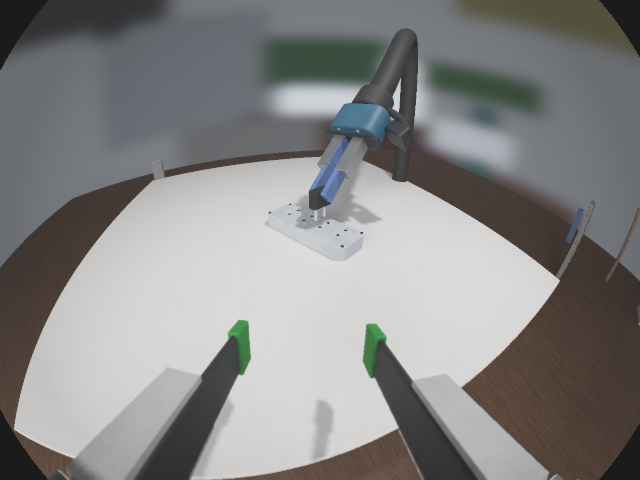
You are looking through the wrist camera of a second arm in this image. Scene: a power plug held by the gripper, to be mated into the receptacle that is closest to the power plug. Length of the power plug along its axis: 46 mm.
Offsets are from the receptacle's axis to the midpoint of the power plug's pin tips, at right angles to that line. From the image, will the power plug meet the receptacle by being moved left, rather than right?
No

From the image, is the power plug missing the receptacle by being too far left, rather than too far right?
Yes

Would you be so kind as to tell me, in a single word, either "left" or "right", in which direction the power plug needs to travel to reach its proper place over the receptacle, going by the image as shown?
right
